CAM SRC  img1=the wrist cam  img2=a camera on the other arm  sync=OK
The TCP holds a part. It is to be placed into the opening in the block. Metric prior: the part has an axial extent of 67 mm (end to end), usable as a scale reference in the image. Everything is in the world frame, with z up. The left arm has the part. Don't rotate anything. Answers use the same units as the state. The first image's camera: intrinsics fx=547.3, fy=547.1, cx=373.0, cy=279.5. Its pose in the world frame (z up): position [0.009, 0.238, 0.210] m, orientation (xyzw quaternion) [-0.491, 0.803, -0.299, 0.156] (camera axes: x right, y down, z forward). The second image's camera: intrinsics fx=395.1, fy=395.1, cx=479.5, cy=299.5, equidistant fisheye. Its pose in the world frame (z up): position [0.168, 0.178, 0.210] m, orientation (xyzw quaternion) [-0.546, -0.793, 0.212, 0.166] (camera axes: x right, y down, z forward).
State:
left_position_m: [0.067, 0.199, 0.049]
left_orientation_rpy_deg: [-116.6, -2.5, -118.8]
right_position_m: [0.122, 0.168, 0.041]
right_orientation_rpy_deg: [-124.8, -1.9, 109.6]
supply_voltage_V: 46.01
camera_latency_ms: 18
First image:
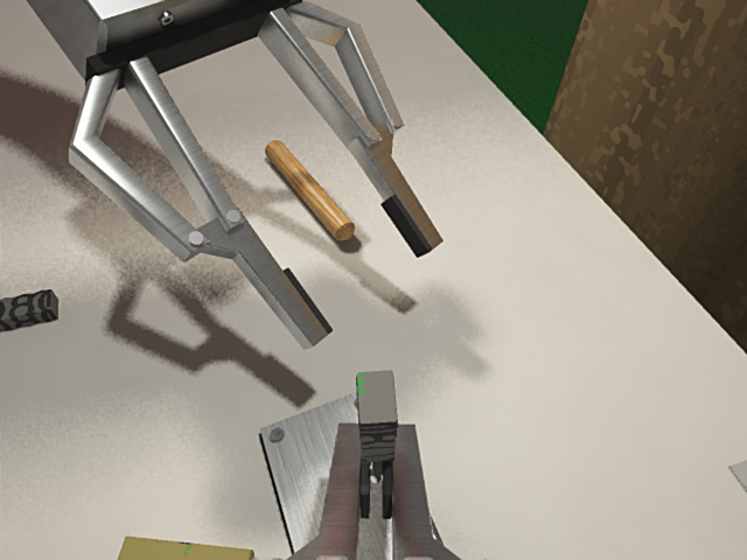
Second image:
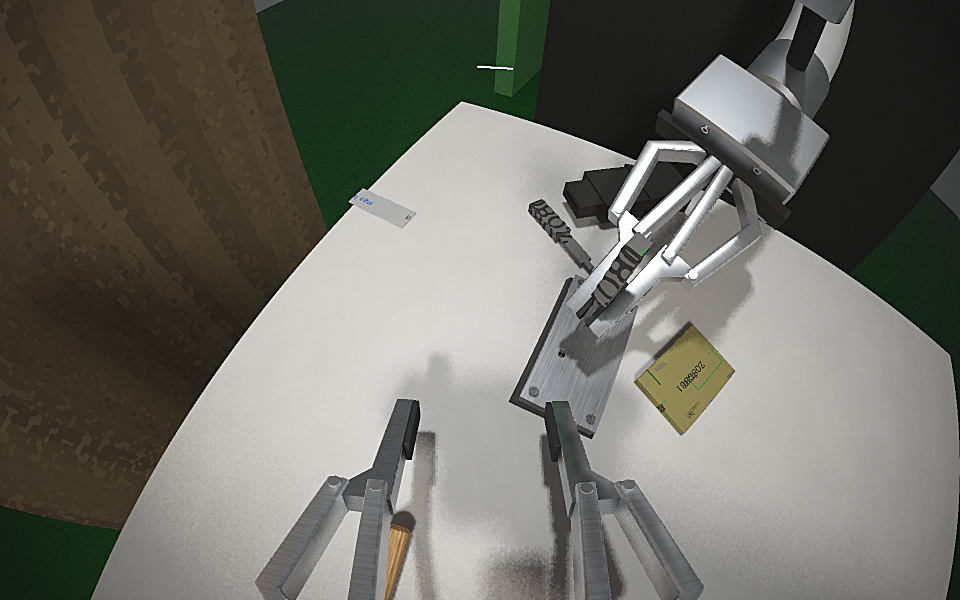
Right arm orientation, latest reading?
[-124.8, -1.9, 109.6]

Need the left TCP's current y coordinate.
0.199 m
